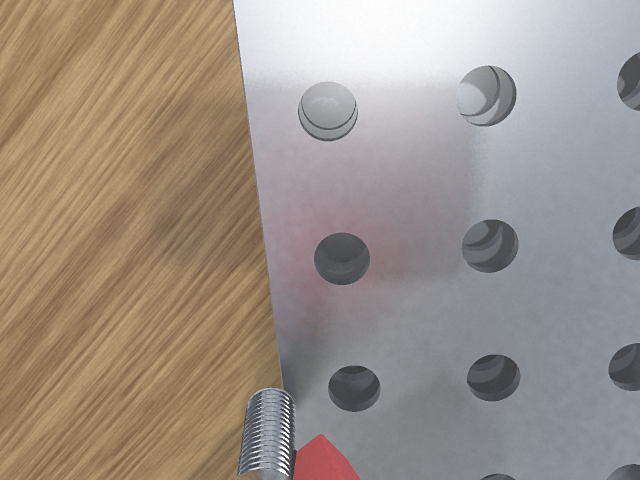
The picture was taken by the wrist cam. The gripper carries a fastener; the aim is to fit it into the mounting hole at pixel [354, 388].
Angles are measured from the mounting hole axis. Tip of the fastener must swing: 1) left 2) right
2
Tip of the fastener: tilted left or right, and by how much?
Left by 2.6°
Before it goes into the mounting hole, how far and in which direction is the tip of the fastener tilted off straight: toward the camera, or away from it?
2.4° away from the camera
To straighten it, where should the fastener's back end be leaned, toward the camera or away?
It should be leaned away from the camera.
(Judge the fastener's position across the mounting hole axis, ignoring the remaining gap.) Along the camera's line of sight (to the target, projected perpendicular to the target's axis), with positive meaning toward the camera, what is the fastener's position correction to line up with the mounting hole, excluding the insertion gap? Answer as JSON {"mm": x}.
{"mm": 6}
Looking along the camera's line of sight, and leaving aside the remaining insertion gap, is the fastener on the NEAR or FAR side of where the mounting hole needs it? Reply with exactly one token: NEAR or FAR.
FAR
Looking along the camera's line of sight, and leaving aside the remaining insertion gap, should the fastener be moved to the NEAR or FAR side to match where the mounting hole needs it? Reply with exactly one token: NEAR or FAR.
NEAR
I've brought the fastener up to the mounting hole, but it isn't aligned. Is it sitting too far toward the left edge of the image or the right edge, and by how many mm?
The left edge, 19 mm
